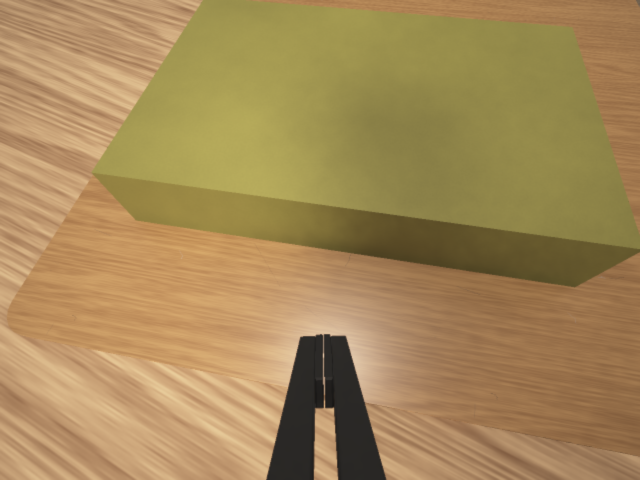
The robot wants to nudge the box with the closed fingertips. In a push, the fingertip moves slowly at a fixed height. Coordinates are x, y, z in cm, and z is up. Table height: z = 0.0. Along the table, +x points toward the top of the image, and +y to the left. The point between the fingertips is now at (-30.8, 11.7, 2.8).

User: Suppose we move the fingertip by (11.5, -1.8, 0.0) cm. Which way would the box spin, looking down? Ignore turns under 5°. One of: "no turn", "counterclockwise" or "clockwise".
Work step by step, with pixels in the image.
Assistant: The push goes from (323, 346) to (358, 113).
In the image, it goes mostly up.
The center of mass is at (362, 120). Projected to the push's height, it's at (363, 106).
The push's line passes through the center of mass.
Pushing up, through the center of mass, slides it with almost no turn.
Answer: no turn

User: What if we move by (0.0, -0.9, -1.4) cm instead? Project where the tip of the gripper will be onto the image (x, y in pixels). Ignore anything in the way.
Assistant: (346, 353)
